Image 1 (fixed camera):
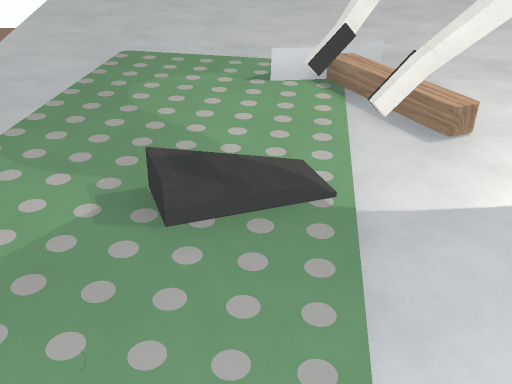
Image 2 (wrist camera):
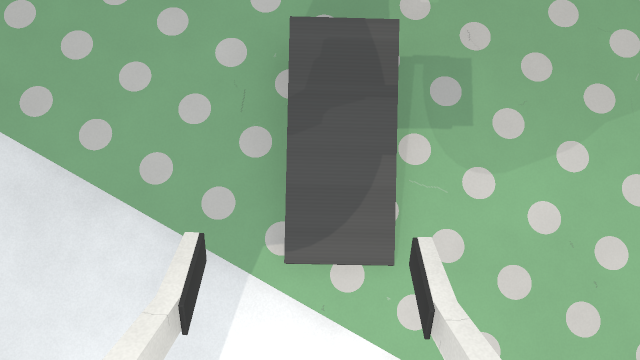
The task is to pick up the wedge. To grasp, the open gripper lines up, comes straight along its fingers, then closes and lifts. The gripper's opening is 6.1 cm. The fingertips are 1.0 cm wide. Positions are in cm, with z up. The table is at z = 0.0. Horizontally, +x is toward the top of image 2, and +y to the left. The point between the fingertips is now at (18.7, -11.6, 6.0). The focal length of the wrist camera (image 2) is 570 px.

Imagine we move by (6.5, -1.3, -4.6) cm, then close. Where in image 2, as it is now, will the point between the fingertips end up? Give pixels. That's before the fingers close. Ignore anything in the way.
(342, 100)

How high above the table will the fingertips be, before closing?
1.4 cm

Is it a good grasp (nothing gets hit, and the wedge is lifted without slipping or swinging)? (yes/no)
yes

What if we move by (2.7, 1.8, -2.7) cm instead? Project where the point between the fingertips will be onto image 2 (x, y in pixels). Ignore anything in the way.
(256, 182)

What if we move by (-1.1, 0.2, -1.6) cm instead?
(301, 287)

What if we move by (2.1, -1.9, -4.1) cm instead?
(360, 205)
